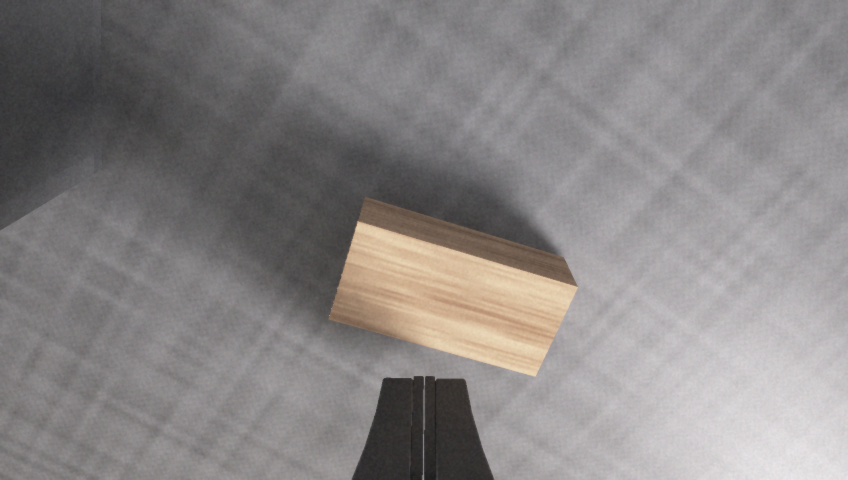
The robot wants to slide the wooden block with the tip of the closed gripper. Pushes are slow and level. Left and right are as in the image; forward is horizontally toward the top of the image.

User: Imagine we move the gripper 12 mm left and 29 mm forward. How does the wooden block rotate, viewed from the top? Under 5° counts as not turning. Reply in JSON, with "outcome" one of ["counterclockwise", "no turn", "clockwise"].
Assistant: {"outcome": "clockwise"}

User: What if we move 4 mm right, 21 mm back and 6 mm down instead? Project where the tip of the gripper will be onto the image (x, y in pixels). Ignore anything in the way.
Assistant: (439, 453)
